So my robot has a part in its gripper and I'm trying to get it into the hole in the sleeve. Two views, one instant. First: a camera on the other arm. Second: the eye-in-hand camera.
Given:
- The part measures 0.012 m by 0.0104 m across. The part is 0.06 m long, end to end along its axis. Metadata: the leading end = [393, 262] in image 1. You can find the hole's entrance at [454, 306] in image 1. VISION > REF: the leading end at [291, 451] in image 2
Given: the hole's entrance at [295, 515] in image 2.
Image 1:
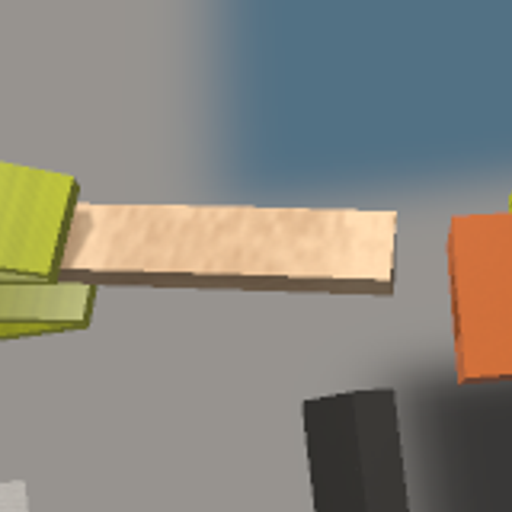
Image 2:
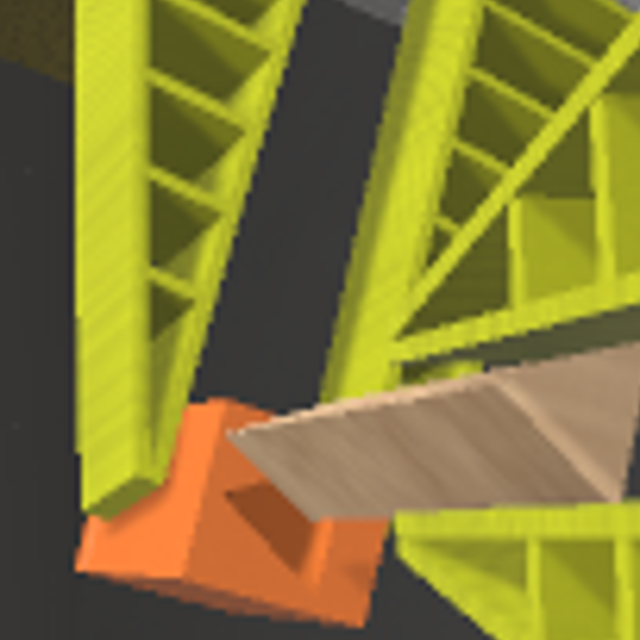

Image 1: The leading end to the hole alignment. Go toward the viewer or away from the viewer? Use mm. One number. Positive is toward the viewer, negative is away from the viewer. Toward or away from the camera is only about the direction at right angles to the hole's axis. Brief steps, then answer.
Image 1: leading end at [393, 262], hole at [454, 306]
Image 2: leading end at [291, 451], hole at [295, 515]
Let g be the gap along the axis, d the offset away from image 1's camera, and s the offset downward in image 1
s ≈ -6.4 mm
In image 1 it looks 7.7 mm out along the axis: 1.0 g + 0.06 d = 7.7
In image 2 it looks -6.2 mm across the axis (down is positive): 0.91 d + 0.41 s = -6.2
Solving: g = 7.9 mm, d = -3.9 mm
Final answer: -3.9

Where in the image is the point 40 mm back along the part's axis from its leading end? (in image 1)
[106, 253]

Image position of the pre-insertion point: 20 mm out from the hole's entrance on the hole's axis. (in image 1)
[309, 317]

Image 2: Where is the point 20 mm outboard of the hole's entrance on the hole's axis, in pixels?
[391, 515]

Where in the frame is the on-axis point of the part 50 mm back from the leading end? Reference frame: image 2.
[522, 420]

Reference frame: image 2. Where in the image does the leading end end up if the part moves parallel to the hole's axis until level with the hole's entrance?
[257, 454]

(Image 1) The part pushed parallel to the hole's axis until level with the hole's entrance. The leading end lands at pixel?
[453, 258]

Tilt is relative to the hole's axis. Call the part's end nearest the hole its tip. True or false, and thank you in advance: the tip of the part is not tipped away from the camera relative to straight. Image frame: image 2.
False
